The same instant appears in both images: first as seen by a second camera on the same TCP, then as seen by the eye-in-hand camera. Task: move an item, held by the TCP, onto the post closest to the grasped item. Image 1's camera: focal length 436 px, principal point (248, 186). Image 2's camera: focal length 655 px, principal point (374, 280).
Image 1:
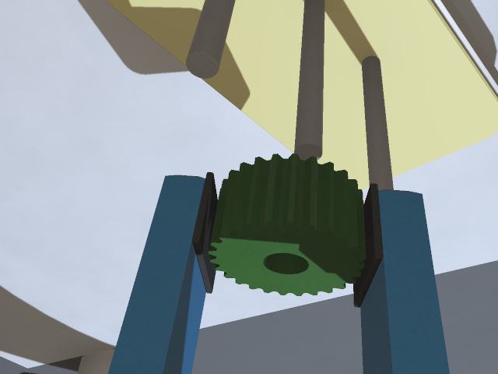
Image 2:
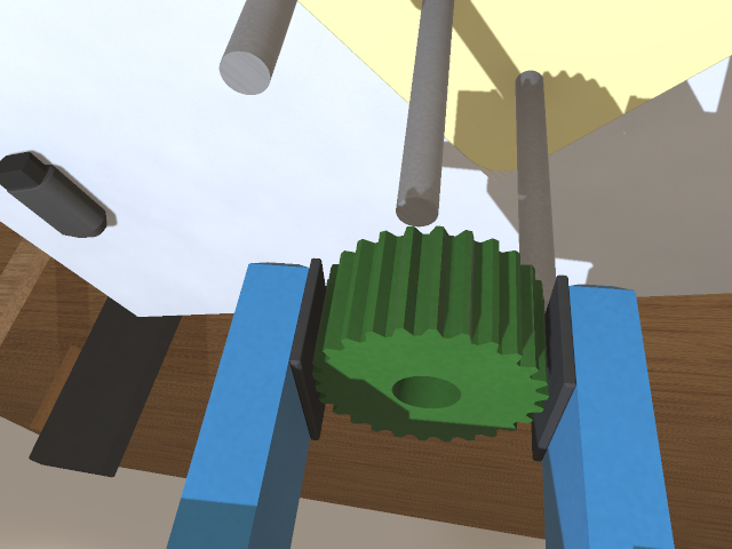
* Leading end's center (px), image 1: (290, 200)
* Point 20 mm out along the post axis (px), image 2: (405, 330)
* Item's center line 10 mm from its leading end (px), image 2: (428, 363)
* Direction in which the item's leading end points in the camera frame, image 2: [0.11, -0.80, 0.59]
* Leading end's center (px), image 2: (433, 297)
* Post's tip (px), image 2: (417, 212)
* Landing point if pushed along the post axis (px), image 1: (293, 148)
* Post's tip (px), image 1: (308, 153)
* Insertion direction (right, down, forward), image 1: [0.11, -0.80, 0.59]
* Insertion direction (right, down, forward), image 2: [0.11, -0.80, 0.59]
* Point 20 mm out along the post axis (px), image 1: (304, 231)
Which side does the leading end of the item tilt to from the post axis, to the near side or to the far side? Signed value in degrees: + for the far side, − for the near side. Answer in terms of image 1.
0
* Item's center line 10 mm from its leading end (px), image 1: (287, 244)
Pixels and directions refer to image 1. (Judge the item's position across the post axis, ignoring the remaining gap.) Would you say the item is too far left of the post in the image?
Yes
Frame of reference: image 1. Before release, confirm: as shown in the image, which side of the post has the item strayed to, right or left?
Left
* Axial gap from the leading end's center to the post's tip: 13.8 mm
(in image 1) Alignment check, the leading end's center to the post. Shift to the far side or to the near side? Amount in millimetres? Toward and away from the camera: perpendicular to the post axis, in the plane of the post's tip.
1.3 mm to the far side
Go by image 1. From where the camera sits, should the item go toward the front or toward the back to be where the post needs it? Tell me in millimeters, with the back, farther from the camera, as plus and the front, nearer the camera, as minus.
+1.3 mm
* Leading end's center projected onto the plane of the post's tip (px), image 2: (439, 219)
